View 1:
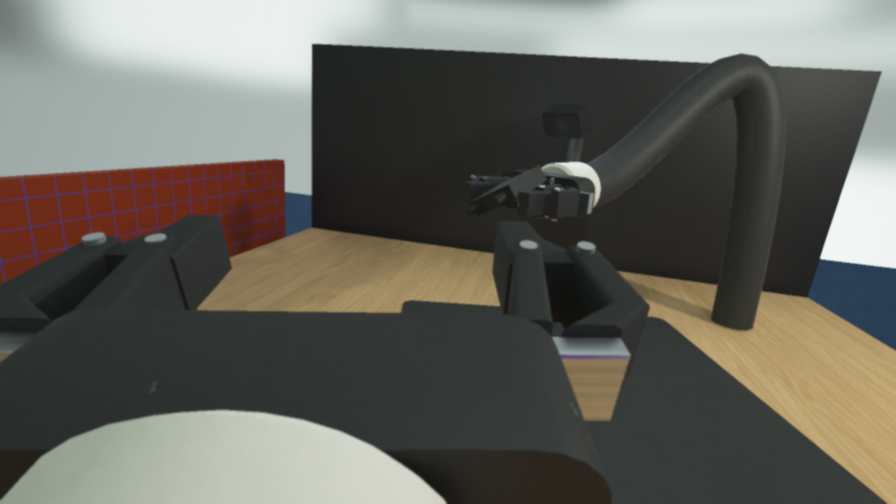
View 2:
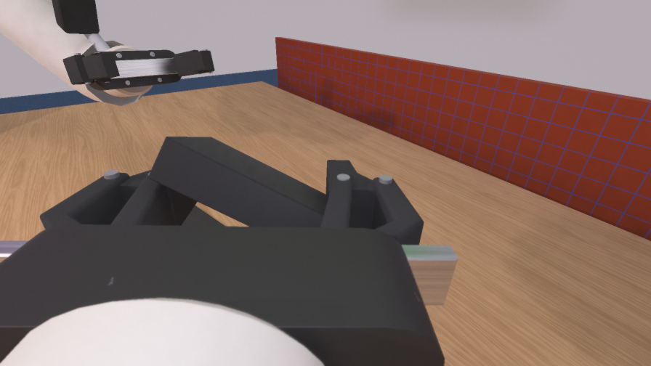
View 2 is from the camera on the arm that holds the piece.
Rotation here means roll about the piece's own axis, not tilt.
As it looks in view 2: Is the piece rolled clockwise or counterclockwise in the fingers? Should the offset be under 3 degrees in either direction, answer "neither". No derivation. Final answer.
clockwise
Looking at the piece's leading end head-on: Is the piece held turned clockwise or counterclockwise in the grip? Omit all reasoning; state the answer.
counterclockwise
